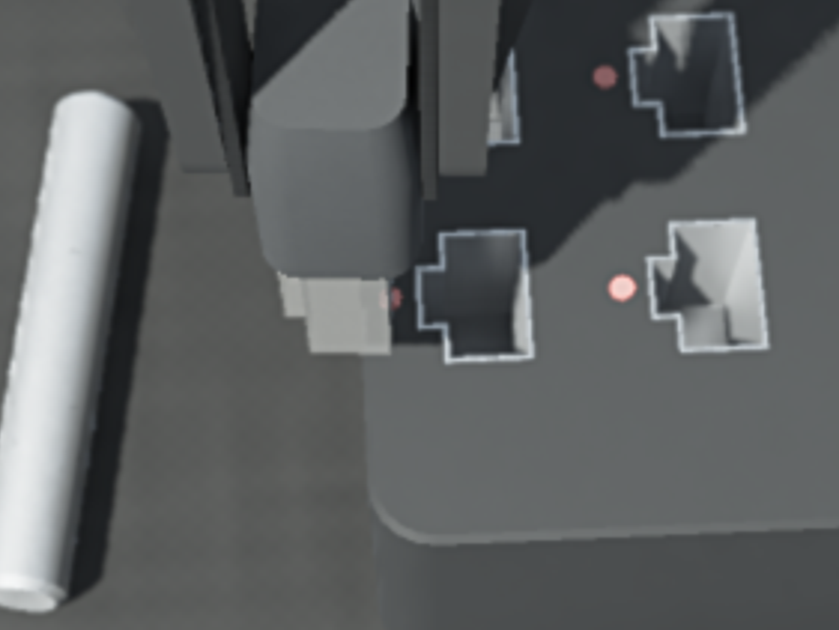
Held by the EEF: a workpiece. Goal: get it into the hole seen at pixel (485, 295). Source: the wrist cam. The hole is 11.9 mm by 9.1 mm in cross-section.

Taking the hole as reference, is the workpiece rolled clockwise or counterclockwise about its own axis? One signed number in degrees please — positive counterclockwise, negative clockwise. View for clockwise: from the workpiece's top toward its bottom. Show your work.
Across its bottom, its midline runs from (300,290) to (405,291)
Matched to the hole, that would run from (300,293) to (405,288)
So it's rolled about 4° clockwise
Answer: -4
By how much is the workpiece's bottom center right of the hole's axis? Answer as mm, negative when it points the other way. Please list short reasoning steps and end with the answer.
Bottom at (352,291), hole at (485,295)
Gap along the axis ≈ 7.7 mm
Pushed straight in, it lands at (356,334)
Its miss has a component of 129.2 px left
Scale that way ≈ 11.32 px/mm
Offset = 129.2 / 11.32 = 11.4 mm
Answer: -11.4
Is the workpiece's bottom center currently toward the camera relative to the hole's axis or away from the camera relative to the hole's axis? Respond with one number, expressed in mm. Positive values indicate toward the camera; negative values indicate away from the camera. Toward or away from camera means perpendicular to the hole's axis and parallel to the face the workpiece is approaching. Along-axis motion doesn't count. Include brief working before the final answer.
Bottom at (352,291), hole at (485,295)
Gap along the axis ≈ 7.7 mm
Pushed straight in, it lands at (356,334)
Its miss has a component of 37.3 px toward the camera
Scale that way ≈ 10.25 px/mm
Offset = 37.3 / 10.25 = 3.6 mm
Answer: 3.6
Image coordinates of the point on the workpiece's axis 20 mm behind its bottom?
(340,155)
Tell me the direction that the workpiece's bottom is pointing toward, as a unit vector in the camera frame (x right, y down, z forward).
[0.01, 0.27, 0.96]
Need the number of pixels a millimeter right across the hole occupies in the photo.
11.3
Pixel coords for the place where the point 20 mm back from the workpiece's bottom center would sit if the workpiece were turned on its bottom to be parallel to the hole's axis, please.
(340,155)
